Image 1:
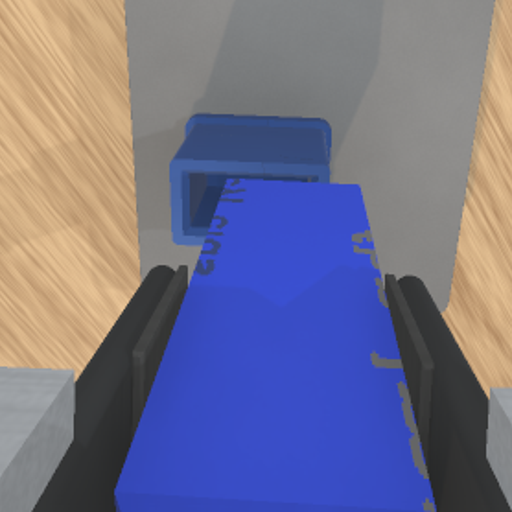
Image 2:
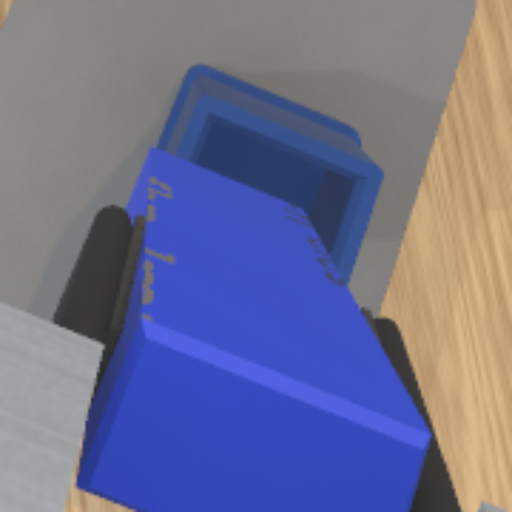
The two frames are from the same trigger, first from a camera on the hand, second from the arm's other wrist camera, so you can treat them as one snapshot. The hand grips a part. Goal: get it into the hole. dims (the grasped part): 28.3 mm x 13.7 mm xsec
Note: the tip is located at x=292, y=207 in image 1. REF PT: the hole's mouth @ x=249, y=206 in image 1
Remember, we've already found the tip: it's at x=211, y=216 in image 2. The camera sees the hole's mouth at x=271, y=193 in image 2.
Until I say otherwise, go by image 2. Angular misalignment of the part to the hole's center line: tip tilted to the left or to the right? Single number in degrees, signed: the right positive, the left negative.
-1

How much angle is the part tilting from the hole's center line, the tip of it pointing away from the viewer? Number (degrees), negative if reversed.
-1

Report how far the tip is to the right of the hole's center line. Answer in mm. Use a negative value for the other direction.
-11.2

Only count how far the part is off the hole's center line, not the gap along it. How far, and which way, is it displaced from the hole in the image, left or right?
11.2 mm left
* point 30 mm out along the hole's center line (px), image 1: x=230, y=300
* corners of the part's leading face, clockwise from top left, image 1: x=232, y=180, x=354, y=186, x=350, y=234, x=232, y=228
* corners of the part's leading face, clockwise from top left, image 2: x=153, y=152, x=294, y=210, x=269, y=281, x=125, y=222
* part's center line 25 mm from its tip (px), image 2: x=224, y=284
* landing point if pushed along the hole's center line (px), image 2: x=208, y=200
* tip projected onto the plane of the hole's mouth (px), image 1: x=292, y=188
